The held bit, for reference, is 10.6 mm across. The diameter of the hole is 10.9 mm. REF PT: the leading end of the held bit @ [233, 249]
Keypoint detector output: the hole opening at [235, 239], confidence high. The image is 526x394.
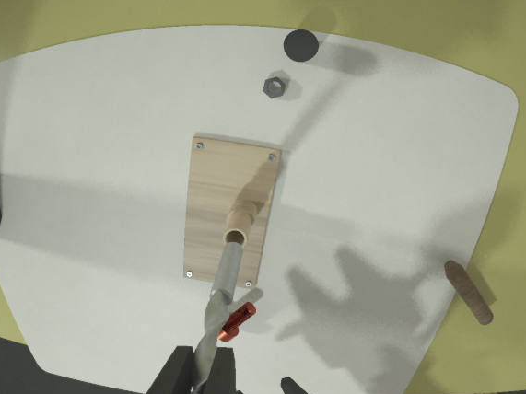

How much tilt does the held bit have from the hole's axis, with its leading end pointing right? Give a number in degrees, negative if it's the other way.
-1
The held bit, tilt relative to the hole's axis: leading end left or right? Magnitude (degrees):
Left, 1°
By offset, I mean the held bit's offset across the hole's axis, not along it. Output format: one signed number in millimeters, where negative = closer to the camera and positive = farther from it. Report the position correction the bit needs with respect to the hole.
2
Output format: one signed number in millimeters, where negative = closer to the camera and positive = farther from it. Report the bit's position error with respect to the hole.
-2
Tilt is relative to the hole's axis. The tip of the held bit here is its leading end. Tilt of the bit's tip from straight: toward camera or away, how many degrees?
Toward, 2°
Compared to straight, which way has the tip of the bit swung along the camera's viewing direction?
Toward the camera
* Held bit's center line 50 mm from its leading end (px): [217, 311]
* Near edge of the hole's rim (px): [237, 231]
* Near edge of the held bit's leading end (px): [235, 243]
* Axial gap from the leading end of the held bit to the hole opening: 15 mm
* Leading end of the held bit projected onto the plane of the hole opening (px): [237, 237]
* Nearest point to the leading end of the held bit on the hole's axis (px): [231, 251]
